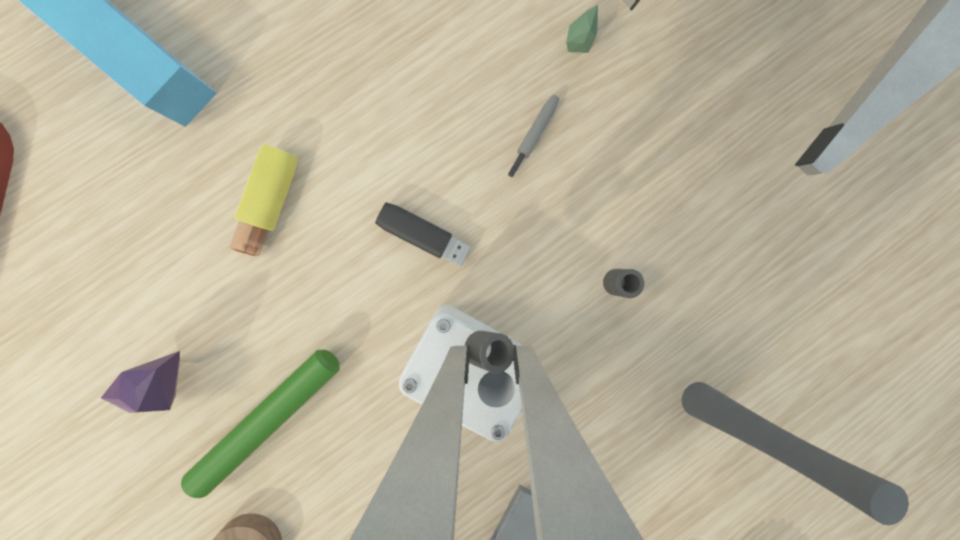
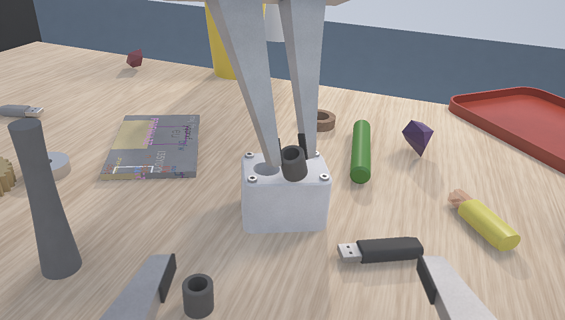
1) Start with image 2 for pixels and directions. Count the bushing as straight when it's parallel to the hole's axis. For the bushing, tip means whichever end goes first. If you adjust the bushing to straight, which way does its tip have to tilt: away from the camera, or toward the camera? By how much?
Toward the camera, 18 degrees

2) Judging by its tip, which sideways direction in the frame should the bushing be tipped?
Left

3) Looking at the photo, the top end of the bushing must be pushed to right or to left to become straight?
right

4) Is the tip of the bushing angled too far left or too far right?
Too far right

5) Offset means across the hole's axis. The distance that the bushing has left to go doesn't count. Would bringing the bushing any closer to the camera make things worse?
Yes

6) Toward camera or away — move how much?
10.7 mm away from the camera.

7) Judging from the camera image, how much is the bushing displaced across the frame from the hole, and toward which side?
18.1 mm toward the right

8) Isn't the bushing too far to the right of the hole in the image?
Yes
